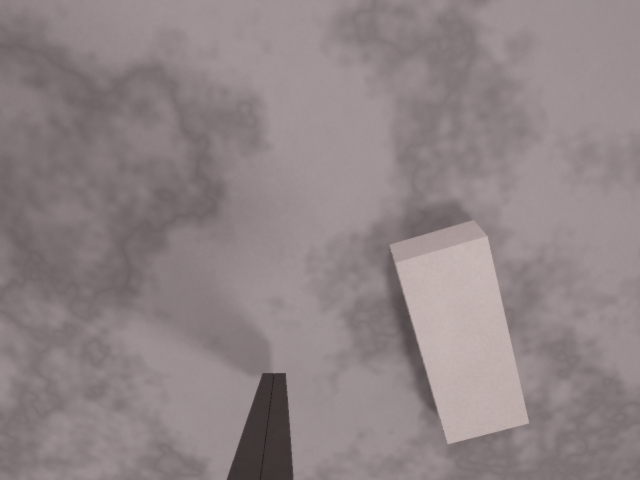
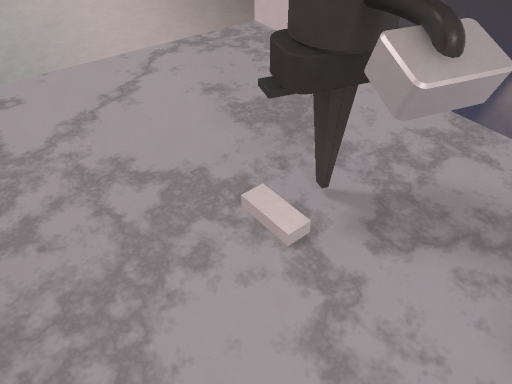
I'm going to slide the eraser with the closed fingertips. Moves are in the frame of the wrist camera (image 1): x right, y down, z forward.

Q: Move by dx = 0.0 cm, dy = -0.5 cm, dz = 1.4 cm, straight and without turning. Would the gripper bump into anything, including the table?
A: Yes

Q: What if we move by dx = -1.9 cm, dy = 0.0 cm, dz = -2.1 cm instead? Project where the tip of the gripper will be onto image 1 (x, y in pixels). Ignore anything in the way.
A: (194, 409)

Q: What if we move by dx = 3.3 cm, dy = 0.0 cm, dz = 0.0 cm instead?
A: (388, 387)

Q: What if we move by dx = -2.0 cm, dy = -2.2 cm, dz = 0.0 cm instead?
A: (205, 309)

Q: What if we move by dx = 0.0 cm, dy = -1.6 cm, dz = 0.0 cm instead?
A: (274, 331)
